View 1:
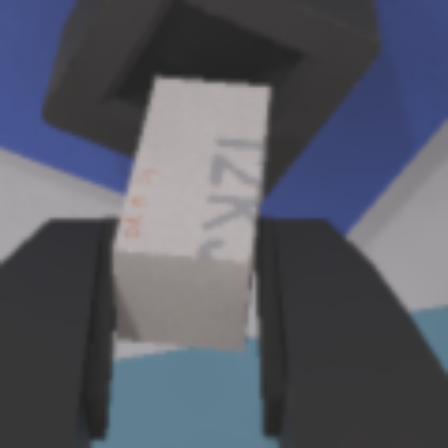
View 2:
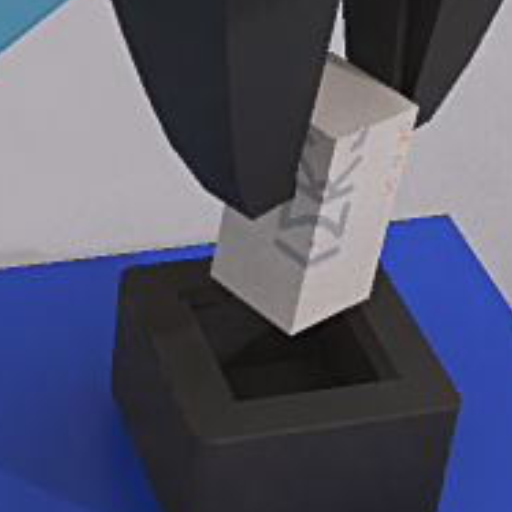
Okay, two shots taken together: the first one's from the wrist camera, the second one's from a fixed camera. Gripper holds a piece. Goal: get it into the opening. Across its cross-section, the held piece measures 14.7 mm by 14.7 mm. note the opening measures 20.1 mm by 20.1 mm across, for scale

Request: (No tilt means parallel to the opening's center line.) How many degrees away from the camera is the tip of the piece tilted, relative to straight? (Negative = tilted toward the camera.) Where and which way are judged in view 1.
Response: 1.7°
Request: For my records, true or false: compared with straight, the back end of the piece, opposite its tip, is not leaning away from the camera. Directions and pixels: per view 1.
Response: True
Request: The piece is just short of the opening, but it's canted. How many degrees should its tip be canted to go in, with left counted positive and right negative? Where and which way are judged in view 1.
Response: +4.0°
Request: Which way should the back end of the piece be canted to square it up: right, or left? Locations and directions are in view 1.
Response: It should be canted right.
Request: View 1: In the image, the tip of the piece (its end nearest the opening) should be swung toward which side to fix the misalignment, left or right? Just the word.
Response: left
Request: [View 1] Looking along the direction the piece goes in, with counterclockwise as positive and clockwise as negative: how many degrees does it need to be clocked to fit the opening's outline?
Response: -26.1°
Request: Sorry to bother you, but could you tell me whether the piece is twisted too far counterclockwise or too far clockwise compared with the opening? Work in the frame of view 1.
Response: Counterclockwise
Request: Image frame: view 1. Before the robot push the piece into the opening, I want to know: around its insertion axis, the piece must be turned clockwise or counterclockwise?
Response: Clockwise
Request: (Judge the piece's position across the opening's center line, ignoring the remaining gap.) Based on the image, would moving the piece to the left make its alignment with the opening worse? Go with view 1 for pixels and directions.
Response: No
